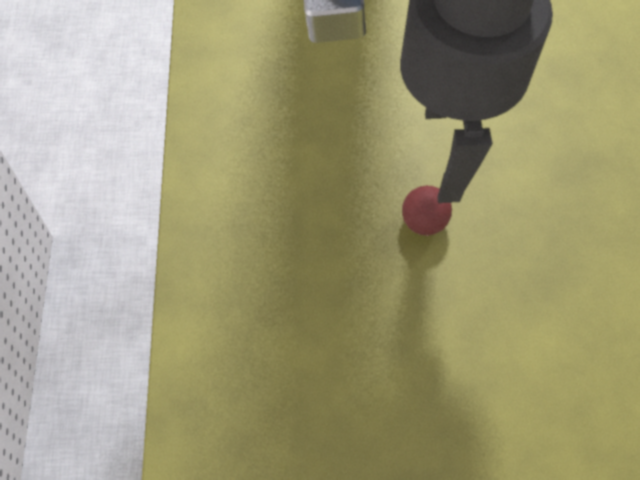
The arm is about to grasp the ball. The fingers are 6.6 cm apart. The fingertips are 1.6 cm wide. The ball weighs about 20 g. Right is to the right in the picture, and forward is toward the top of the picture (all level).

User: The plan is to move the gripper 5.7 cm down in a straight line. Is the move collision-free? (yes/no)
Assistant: yes
